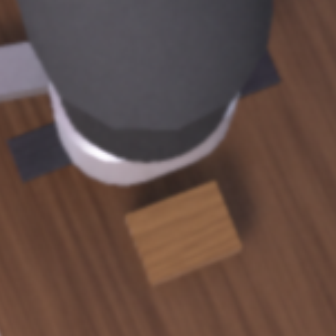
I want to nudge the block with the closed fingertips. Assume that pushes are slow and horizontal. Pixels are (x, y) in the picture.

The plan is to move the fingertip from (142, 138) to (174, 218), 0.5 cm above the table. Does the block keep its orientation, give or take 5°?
Yes.
